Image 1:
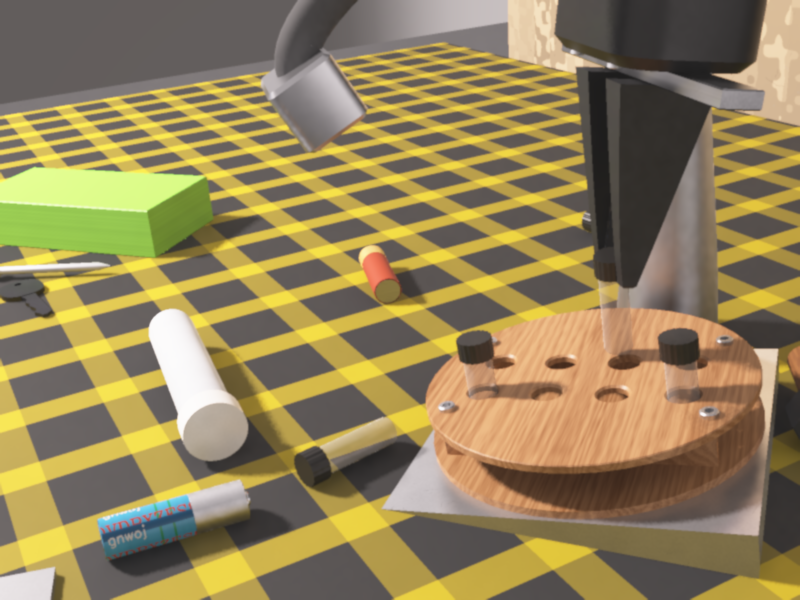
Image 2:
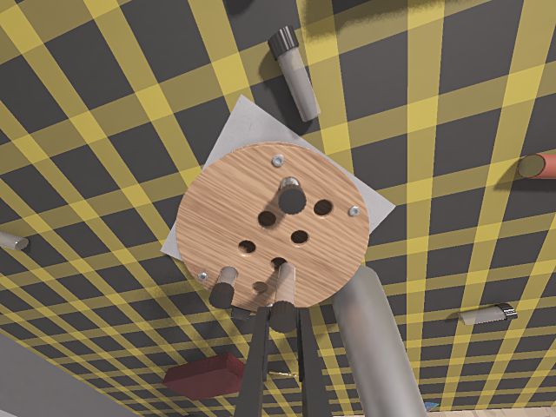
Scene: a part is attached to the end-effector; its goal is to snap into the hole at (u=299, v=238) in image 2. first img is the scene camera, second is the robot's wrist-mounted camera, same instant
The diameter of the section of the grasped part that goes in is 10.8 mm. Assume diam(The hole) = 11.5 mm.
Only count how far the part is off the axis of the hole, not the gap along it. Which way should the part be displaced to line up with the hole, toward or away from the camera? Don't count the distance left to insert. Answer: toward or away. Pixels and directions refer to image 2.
toward
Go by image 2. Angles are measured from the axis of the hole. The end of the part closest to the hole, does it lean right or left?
It leans right.
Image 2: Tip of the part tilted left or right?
Right
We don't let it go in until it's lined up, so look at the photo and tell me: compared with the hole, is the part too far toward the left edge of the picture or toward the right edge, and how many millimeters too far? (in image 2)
Toward the left edge, 10.2 mm
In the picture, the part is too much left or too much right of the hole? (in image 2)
Too much left
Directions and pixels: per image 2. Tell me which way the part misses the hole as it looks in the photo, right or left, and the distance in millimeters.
Left, 10.2 millimeters
